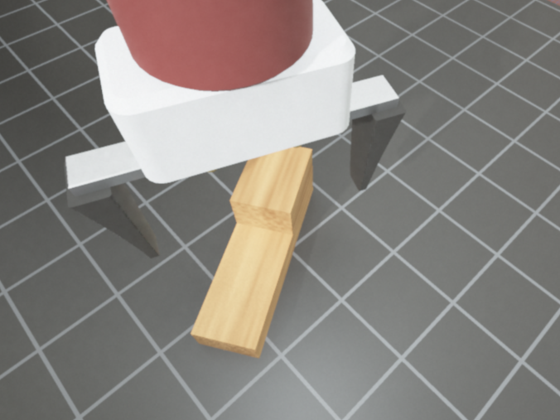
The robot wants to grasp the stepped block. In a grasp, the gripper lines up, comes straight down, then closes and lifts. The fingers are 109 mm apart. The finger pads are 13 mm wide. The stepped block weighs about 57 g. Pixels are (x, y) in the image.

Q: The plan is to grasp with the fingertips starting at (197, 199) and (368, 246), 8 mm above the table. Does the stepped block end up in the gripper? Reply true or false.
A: true
